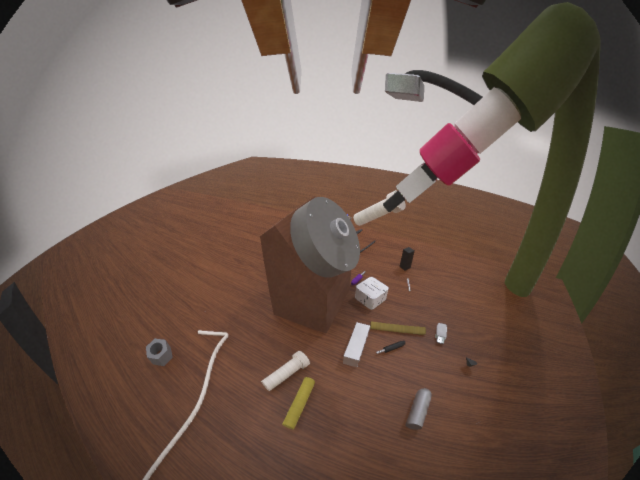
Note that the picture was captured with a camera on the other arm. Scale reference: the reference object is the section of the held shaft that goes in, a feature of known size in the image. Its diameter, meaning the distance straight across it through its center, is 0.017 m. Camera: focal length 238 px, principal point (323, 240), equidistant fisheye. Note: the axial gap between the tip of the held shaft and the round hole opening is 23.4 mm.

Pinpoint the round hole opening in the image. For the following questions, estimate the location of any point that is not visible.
(342, 226)

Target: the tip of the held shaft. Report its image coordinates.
(358, 219)

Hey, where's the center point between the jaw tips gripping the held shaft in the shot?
(390, 204)

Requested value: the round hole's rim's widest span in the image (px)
14 px

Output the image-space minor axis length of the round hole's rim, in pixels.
7 px

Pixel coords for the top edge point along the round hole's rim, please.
(339, 220)

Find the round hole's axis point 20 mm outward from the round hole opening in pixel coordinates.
(354, 220)

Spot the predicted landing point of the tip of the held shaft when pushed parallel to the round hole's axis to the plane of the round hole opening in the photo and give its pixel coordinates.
(344, 226)

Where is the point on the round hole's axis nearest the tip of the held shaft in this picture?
(356, 219)

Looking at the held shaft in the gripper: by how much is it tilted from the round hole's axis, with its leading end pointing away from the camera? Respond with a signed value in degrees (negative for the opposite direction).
+11

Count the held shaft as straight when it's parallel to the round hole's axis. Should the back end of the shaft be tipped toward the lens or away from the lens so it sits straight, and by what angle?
Away from the lens, 11°

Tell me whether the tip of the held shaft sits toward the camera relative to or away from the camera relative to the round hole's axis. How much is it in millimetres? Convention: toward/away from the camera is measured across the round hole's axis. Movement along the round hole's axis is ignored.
Unclear from this view: somewhere between 2 mm away and 14 mm away. I'd look again from closer, or from another side.
